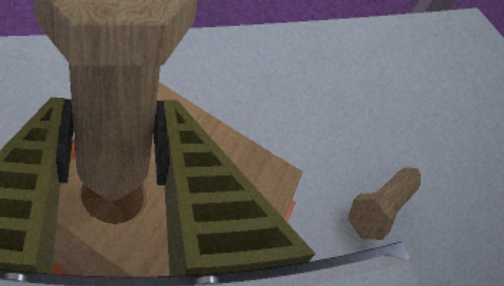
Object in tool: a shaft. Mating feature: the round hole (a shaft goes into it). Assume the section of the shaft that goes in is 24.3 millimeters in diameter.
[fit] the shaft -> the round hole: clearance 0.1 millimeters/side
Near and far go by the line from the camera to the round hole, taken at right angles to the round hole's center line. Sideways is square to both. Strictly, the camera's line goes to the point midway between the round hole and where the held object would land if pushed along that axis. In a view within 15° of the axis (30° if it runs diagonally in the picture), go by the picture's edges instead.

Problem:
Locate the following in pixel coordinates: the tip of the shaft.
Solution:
[112, 189]
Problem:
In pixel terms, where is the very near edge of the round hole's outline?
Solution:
[100, 219]
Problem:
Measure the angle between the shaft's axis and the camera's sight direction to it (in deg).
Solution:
34.3 degrees
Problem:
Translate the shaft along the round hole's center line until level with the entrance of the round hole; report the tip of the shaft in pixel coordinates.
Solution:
[107, 200]
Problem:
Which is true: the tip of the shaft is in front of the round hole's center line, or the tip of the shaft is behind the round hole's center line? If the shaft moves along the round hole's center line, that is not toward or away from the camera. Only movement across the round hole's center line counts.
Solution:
in front
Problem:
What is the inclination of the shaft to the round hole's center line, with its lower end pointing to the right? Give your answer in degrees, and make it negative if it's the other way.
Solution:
13.4
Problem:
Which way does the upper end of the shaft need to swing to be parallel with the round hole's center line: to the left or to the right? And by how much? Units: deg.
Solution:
right, 13.4 degrees
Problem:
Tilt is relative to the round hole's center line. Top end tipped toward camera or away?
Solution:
away
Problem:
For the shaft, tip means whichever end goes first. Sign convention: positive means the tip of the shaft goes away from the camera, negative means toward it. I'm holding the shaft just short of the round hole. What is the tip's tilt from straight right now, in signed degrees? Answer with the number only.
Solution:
-4.9
